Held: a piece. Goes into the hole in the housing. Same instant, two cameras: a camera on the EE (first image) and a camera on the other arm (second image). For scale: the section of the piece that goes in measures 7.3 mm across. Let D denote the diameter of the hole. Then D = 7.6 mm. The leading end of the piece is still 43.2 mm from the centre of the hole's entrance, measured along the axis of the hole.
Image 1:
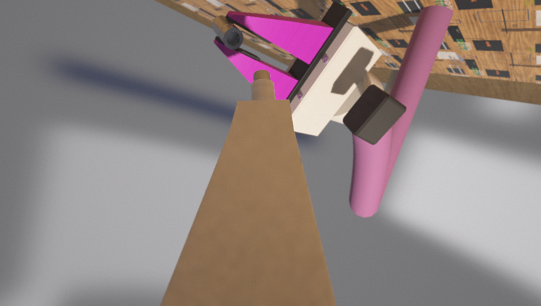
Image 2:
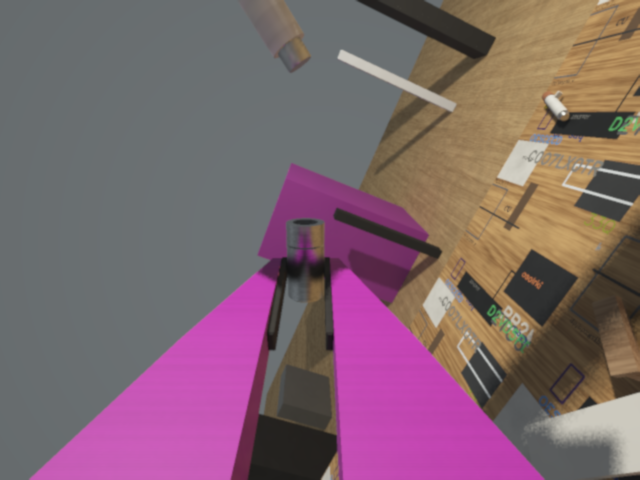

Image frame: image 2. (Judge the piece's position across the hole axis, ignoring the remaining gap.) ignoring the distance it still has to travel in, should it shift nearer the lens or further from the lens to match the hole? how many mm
nearer the lens, 1.1 mm
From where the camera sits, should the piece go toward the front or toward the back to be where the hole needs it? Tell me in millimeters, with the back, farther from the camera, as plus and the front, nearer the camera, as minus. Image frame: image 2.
-1.1 mm
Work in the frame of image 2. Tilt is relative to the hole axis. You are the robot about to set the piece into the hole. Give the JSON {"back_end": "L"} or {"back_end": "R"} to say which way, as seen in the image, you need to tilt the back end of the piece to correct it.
{"back_end": "R"}
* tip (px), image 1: (261, 74)
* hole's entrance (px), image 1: (233, 38)
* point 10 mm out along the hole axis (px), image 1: (239, 45)
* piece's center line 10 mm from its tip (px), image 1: (263, 94)
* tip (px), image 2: (300, 64)
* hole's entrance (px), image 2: (305, 222)
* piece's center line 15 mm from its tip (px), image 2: (267, 11)
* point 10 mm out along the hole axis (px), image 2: (304, 188)
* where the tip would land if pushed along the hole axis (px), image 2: (302, 221)
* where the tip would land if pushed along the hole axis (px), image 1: (231, 39)
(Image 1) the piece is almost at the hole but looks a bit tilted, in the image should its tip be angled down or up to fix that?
its tip should be angled down.
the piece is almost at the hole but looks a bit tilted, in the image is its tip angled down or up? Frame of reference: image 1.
its tip is angled up.
